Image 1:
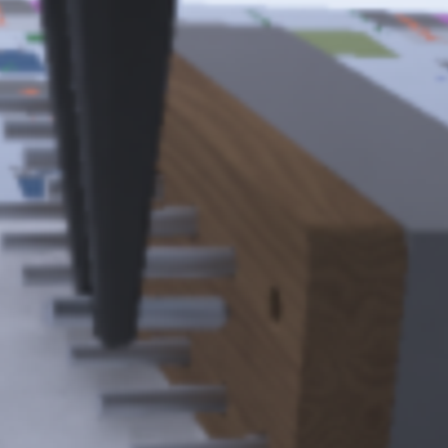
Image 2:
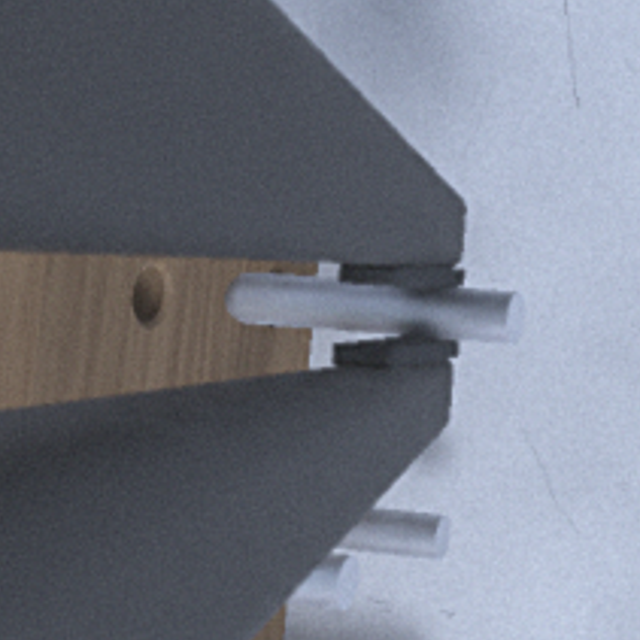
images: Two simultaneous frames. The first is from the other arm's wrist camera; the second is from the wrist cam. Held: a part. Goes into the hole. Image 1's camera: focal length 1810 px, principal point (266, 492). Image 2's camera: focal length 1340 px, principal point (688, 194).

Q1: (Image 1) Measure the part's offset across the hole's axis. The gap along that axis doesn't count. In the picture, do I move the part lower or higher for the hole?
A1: Move it higher in the picture.
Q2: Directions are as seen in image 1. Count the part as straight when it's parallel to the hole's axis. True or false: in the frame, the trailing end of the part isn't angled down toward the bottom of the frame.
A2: True
